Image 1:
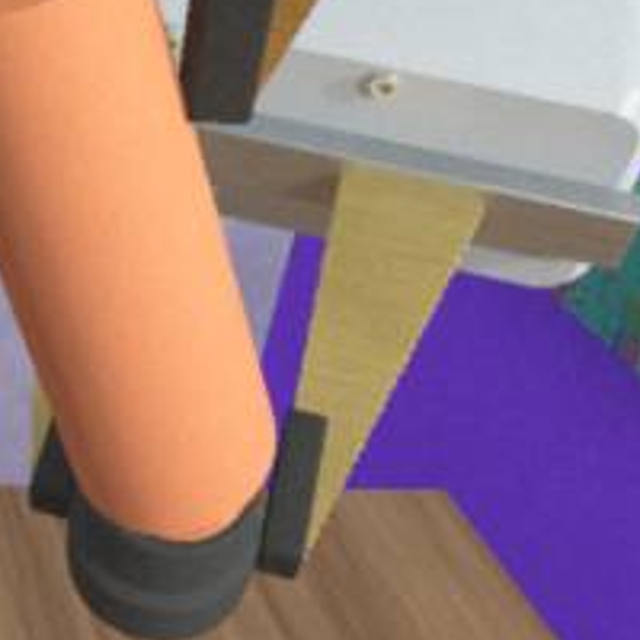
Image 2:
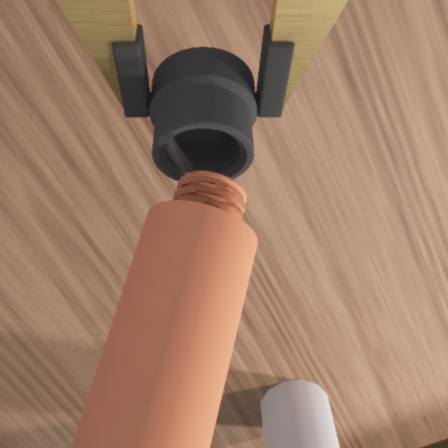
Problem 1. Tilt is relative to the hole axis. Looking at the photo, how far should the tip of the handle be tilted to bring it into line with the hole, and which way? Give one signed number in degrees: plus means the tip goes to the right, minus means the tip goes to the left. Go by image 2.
-14°
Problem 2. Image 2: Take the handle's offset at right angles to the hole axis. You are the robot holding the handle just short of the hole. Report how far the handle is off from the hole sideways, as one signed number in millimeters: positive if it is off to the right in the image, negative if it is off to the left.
+2 mm
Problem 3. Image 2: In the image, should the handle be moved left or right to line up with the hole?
Left
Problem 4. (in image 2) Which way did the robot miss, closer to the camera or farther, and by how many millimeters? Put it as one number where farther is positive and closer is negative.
+4 mm
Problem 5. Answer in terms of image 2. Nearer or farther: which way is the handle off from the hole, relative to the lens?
Farther
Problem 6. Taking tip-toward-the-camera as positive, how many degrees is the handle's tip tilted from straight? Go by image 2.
4 degrees
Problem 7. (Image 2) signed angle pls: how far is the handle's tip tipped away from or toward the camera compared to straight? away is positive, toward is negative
-4°
